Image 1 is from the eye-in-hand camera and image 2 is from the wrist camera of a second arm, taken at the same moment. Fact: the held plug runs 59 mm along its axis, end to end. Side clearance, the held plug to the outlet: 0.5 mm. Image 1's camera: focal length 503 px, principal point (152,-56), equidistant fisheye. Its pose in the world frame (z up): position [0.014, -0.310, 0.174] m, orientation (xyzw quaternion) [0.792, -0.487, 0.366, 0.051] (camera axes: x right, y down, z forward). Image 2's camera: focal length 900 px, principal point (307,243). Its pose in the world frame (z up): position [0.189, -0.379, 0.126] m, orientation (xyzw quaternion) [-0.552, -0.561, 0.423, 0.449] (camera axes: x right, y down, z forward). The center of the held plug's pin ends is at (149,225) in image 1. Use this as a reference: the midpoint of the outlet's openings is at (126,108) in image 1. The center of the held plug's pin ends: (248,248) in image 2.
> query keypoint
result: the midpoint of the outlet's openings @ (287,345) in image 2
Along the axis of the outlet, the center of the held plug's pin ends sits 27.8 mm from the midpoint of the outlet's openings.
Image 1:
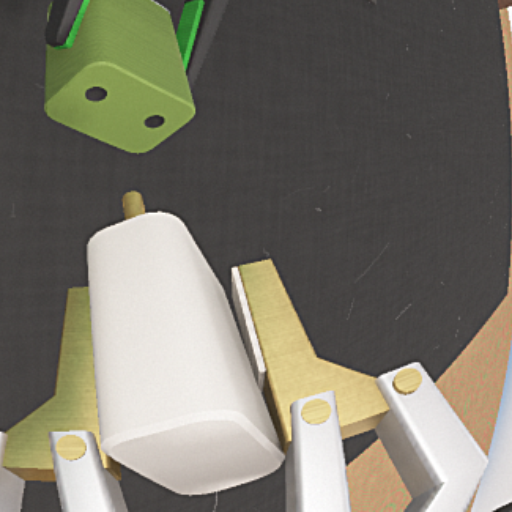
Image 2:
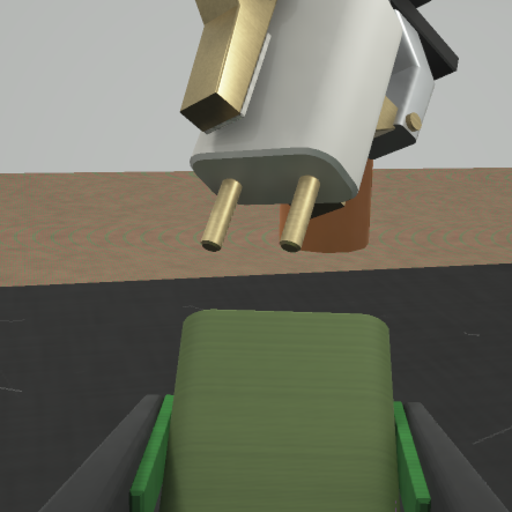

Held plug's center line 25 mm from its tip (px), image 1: (166,306)

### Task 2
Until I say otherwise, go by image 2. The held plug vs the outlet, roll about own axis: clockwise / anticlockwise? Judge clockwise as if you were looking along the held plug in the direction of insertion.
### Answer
Clockwise

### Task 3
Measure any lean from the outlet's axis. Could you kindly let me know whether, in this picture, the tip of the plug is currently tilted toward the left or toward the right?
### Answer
The tip is tilted toward the left.

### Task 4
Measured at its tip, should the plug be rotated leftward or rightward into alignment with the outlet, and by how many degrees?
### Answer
Rightward, 13°
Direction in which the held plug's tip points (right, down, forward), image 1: [-0.14, -0.17, 0.98]
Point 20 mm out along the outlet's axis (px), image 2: (290,258)
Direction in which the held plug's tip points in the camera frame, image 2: [-0.26, 0.87, -0.43]
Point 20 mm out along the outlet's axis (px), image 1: (135,175)
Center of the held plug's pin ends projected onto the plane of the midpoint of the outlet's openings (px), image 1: (135,132)

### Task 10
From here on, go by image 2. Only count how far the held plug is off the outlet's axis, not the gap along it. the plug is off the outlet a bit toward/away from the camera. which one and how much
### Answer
away, 6 mm

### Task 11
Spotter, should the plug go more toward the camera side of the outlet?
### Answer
Yes

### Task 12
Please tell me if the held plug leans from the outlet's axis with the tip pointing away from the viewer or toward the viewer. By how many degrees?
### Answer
17° away

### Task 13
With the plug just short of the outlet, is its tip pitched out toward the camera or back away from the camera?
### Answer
Back away from the camera

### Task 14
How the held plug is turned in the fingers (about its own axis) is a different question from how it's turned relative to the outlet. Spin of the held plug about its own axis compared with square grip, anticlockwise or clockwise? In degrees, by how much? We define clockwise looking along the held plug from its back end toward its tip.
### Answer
16° anticlockwise
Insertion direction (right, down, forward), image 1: [-0.14, -0.52, 0.85]
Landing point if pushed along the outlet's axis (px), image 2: (240,364)

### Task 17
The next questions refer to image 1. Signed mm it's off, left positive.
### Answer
-1 mm

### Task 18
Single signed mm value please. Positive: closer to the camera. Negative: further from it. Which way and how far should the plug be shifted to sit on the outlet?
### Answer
10
